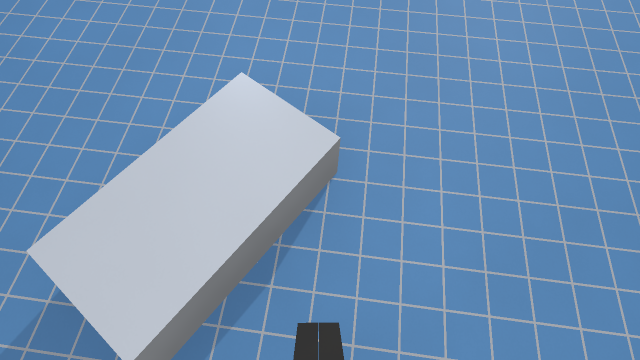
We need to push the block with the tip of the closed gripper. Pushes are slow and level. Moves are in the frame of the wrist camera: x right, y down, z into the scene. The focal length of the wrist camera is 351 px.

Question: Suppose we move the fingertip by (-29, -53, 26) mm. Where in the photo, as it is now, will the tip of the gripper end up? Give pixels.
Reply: (250, 189)

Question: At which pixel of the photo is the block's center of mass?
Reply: (207, 205)

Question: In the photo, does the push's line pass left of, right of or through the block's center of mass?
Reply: Right of it

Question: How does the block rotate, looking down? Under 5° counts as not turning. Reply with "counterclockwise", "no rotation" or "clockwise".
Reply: counterclockwise
